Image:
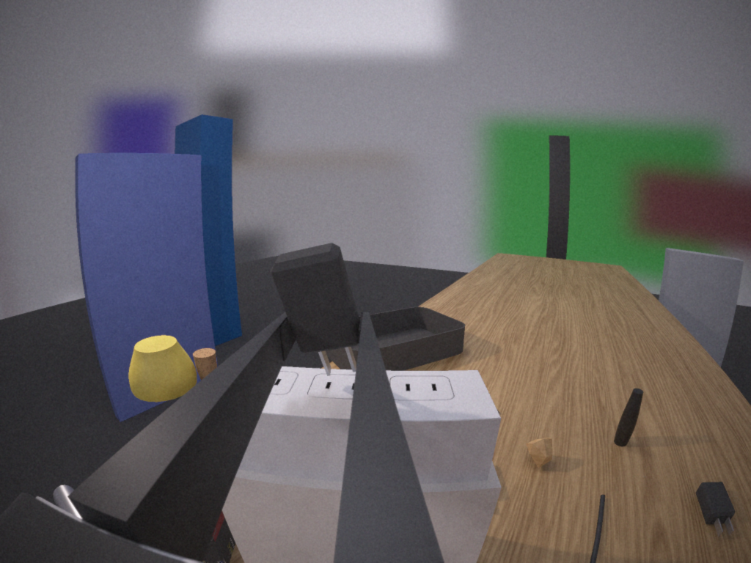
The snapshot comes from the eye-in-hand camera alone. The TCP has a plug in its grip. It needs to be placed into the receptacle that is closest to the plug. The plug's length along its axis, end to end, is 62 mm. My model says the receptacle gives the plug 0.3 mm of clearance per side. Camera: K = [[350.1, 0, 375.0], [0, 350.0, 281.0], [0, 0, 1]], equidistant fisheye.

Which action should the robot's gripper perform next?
Tilt the plug's back end 13° right and 13° farther from the camera, pivoting on its bottom. Twist it 3° clockwise, as seen from its back end. Move the plug 0.7 mm left and 3.7 mm closer to the camera. Then guide it straight in.

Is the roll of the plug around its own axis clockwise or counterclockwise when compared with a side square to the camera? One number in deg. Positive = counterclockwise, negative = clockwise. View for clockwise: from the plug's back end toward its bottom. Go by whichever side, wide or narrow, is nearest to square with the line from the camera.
-15

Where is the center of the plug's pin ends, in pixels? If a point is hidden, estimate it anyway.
(342, 370)

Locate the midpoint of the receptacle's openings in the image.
(341, 385)

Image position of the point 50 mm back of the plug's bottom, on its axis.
(312, 279)

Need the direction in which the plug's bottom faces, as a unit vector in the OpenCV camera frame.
[0.20, 0.88, 0.44]

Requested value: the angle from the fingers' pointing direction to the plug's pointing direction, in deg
78°

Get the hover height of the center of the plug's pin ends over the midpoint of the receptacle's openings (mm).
6.7 mm

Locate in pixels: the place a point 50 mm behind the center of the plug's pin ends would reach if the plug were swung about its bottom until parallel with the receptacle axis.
(339, 268)
